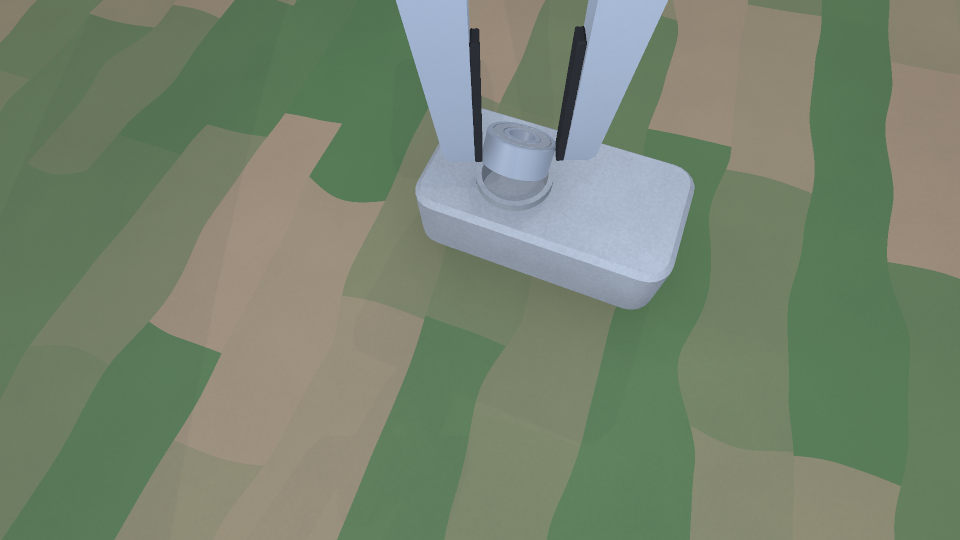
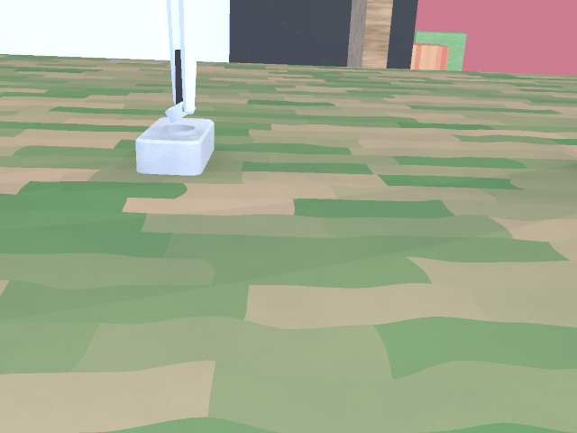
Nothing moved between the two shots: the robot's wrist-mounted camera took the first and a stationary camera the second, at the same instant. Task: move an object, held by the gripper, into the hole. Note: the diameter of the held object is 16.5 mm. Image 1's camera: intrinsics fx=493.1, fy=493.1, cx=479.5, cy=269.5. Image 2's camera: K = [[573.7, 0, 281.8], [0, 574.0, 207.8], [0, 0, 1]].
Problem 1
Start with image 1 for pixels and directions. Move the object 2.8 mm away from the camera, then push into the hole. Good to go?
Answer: Not yet. Tilt the object's top 11.1 degrees left and 29.2 degrees towards the camera, pivoting on its bottom. Then make that move, and guide it straight in.
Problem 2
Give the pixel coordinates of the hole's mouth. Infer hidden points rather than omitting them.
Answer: (514, 173)
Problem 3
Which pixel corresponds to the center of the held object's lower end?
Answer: (514, 164)
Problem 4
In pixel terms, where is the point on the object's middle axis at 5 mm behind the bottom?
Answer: (519, 144)
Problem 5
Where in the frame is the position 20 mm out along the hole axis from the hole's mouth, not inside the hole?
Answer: (518, 116)
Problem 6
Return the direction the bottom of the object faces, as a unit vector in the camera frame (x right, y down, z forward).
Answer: [-0.21, 0.79, 0.57]
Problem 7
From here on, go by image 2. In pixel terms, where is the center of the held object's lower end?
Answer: (183, 115)
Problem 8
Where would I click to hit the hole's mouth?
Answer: (178, 127)
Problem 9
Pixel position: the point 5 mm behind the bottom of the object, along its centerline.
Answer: (179, 108)
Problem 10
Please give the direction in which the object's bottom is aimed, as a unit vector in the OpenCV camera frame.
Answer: [0.48, 0.84, 0.25]
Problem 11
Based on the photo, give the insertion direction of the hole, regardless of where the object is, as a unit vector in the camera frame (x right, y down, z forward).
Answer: [-0.04, 0.94, 0.33]
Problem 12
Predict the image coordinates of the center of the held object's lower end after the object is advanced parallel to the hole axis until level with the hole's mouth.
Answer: (183, 127)
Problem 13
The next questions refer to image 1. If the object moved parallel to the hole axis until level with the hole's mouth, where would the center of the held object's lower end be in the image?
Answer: (513, 182)
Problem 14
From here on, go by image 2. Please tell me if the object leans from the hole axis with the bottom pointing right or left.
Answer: right
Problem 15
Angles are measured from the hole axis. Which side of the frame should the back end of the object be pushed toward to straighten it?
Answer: Right
